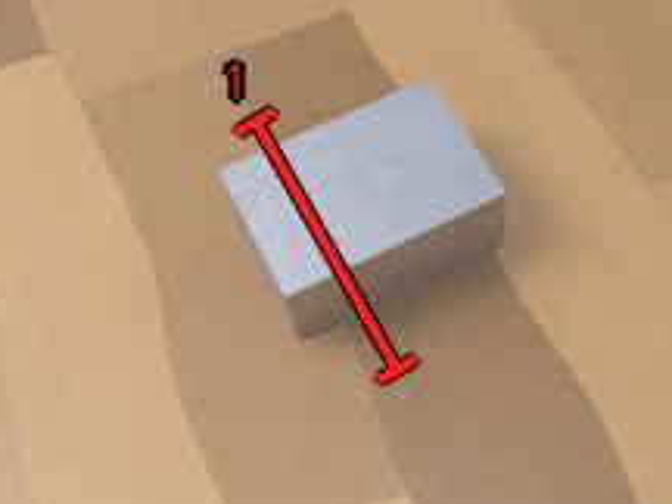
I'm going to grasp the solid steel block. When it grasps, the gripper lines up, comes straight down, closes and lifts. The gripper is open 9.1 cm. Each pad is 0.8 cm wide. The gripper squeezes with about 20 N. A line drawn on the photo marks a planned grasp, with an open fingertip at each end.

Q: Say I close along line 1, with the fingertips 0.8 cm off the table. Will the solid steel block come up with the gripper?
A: Yes
